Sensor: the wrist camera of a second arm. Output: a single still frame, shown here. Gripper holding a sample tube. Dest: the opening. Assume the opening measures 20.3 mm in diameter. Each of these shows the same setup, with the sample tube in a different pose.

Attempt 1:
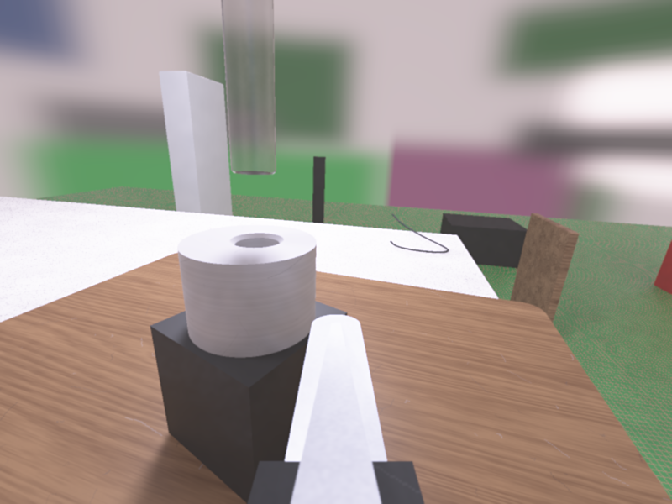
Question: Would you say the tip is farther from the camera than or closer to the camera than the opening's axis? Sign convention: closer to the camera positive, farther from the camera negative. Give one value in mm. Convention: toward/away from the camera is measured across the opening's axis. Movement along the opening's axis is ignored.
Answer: -5
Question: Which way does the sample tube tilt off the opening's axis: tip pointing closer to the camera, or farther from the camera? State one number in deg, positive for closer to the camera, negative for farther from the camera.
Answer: 0
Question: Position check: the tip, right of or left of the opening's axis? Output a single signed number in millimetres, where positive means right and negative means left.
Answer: 0
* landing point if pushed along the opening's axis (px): [256, 236]
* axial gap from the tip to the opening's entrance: 30 mm

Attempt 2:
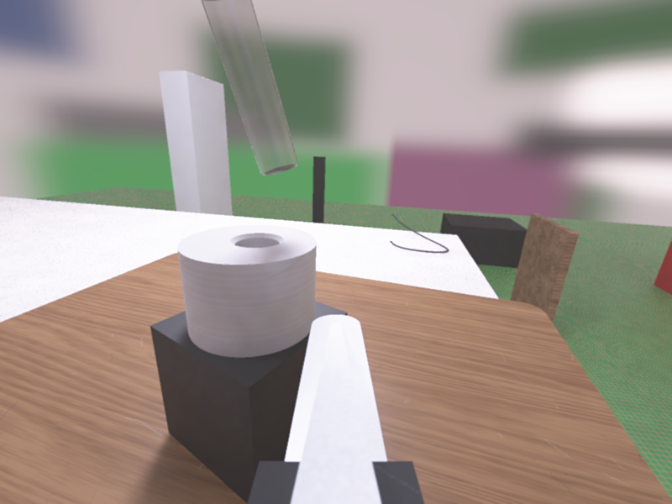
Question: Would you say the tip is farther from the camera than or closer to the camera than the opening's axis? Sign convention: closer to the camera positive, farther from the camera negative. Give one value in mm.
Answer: -20
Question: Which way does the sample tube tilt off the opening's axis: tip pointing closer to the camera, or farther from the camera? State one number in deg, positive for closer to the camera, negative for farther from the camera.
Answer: -4
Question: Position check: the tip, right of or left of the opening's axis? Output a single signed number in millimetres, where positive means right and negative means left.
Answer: 12
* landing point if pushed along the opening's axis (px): [281, 228]
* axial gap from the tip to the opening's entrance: 30 mm

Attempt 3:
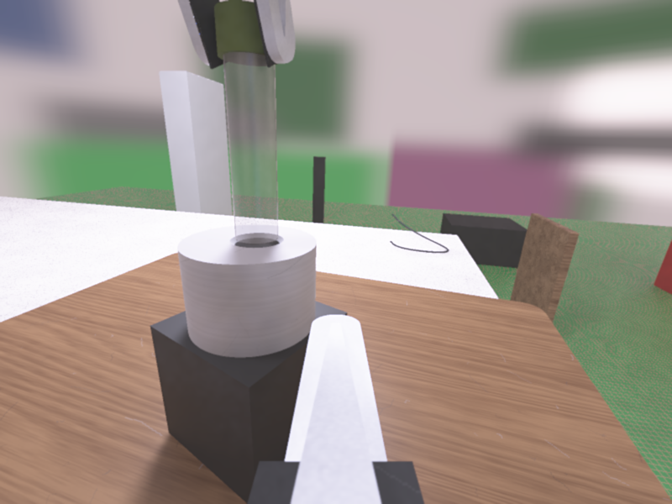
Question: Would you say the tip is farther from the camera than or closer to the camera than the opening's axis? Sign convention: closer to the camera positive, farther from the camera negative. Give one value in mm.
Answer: 0
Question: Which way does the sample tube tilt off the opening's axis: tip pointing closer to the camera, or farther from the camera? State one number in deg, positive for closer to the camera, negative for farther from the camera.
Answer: 0
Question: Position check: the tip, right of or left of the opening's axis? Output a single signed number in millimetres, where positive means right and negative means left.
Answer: 0
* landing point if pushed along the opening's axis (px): [257, 239]
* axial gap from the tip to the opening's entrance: 0 mm

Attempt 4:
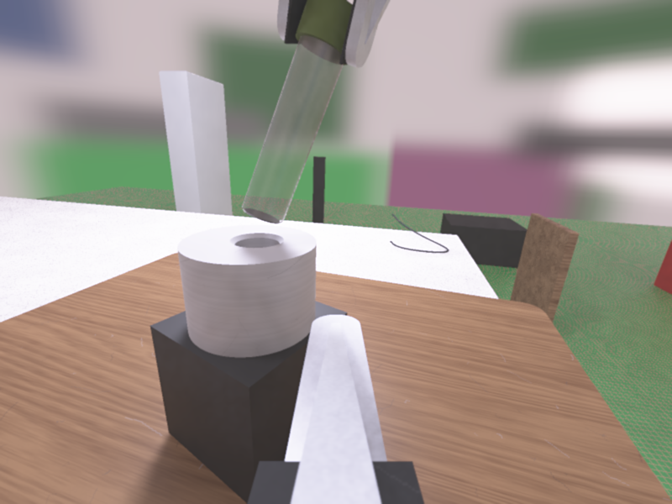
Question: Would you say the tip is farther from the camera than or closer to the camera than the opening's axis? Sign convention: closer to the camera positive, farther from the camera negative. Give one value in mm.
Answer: -2
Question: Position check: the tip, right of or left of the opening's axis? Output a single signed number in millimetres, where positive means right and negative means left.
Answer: 3
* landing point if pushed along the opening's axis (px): [263, 238]
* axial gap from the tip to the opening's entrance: 11 mm
